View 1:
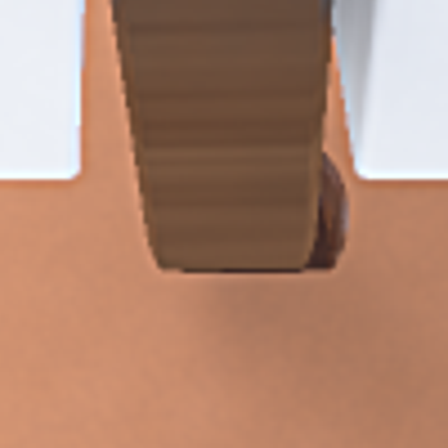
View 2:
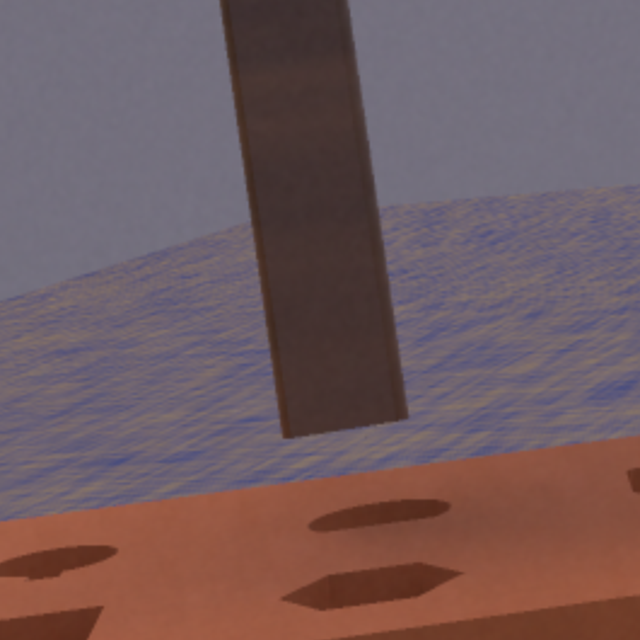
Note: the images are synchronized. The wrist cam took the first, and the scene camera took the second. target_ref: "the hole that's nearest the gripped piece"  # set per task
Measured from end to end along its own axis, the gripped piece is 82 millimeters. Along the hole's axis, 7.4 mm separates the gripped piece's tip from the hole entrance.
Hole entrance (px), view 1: (255, 214)
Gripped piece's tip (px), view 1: (230, 221)
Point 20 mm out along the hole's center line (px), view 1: (267, 175)
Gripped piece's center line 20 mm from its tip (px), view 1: (227, 135)
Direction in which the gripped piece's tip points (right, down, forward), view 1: [0.09, 0.29, 0.95]
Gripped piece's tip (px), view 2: (346, 428)
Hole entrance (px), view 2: (379, 515)
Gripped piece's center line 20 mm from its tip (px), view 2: (309, 175)
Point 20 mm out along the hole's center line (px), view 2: (349, 265)
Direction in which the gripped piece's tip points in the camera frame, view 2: [0.15, 0.99, -0.04]
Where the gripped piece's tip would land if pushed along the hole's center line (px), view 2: (357, 521)
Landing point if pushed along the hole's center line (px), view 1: (227, 234)

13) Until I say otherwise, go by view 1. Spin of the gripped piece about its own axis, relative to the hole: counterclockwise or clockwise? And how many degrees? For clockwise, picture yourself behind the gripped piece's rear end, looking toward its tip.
0°

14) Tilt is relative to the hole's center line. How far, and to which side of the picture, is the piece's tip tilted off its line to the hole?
2° to the right

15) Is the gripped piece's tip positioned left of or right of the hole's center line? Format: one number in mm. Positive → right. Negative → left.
-1.7

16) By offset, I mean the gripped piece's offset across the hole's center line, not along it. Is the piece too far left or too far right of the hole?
left

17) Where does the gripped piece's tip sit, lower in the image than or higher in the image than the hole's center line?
Lower

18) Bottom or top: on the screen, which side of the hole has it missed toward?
bottom

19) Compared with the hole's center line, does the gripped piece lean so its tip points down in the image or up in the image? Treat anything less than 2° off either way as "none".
Down

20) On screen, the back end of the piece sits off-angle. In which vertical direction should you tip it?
Down
